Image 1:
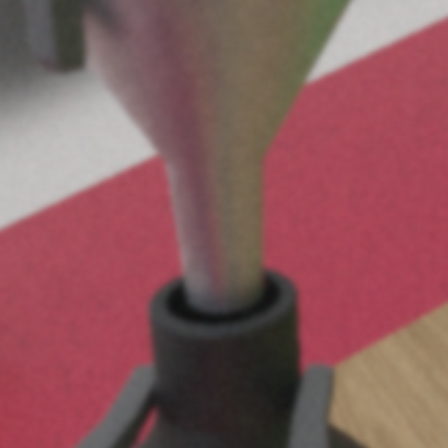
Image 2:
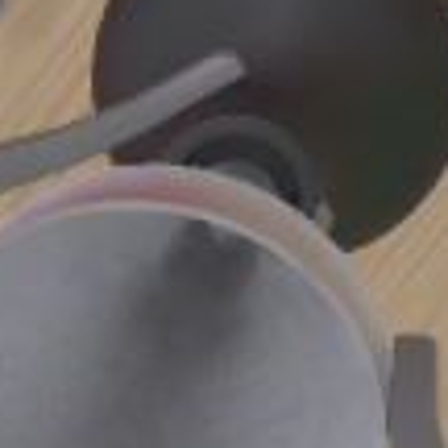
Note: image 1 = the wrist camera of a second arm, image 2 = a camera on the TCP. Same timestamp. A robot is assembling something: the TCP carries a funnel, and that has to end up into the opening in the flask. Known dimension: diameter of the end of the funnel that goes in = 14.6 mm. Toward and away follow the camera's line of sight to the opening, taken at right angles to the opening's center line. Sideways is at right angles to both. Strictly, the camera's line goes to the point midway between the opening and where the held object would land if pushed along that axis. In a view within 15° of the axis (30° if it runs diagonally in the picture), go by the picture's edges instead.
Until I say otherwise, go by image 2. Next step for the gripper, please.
It's lined up and straight, so push it straight in.
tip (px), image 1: [225, 293]
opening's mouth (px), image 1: [223, 296]
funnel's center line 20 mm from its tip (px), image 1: [217, 175]
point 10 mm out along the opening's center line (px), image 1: [219, 238]
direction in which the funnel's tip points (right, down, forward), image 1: [0.01, 0.95, 0.30]
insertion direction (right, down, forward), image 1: [0.00, 0.96, 0.30]
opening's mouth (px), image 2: [237, 194]
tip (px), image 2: [236, 198]
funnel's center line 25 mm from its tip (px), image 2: [206, 273]
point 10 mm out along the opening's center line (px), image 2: [226, 221]
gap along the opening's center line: 1 mm
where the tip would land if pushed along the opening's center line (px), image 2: [236, 197]
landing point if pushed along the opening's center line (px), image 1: [226, 297]
